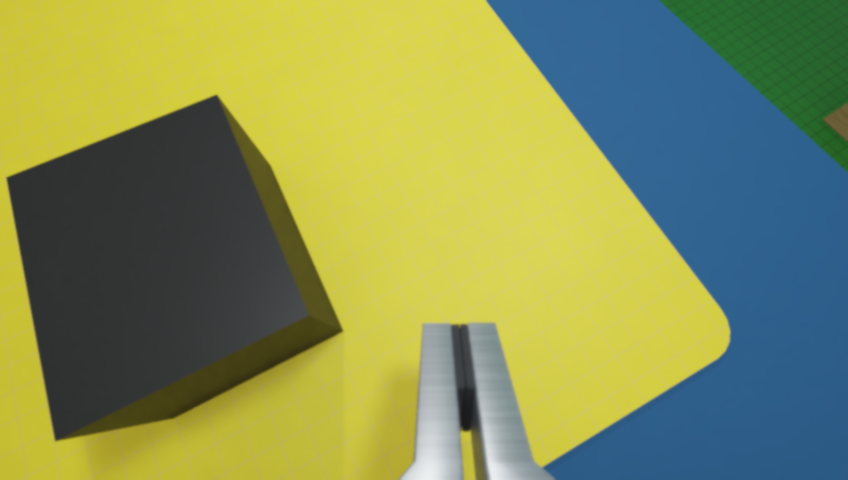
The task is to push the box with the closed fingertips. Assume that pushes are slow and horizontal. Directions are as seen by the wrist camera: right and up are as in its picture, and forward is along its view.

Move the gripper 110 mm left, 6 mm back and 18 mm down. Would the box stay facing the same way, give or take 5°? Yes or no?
No
